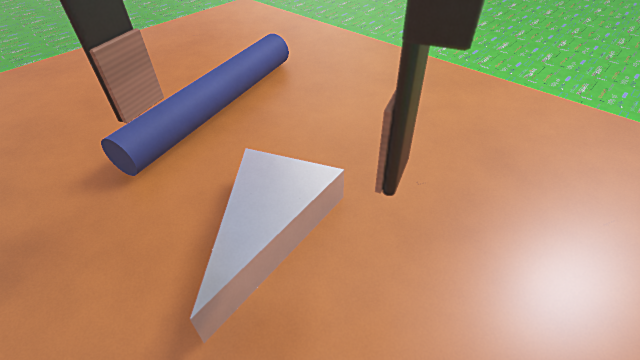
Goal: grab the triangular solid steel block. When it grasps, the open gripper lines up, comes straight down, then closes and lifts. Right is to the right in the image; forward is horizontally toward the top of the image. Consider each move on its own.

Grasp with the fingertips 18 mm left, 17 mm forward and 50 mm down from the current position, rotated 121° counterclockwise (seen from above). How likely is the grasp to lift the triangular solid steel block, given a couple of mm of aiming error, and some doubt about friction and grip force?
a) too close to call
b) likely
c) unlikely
c

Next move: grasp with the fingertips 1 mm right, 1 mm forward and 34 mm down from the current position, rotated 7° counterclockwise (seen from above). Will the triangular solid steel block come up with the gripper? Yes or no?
No

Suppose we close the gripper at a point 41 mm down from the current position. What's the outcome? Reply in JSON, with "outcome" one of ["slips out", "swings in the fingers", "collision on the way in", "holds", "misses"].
{"outcome": "holds"}

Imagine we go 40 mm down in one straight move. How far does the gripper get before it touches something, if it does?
All the way

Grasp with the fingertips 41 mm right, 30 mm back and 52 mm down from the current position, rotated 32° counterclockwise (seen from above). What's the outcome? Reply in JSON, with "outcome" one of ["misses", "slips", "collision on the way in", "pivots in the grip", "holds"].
{"outcome": "collision on the way in"}

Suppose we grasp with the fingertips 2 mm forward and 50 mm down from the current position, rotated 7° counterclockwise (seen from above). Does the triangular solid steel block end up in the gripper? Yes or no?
Yes

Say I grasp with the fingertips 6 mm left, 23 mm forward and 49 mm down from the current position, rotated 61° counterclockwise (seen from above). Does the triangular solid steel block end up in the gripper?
No

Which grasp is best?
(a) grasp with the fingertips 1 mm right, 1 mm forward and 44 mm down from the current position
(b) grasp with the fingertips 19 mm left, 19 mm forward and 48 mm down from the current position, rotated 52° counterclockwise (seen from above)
(a)

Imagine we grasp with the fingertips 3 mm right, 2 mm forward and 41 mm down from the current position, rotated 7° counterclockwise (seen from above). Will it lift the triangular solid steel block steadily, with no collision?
Yes.

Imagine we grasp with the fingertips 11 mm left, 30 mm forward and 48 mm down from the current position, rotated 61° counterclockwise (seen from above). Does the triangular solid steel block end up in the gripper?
No

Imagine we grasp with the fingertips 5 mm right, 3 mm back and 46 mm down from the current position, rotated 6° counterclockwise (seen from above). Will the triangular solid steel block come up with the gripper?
Yes.

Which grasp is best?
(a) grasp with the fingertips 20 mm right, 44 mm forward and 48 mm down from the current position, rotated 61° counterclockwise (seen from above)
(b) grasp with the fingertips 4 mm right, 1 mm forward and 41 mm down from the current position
(b)
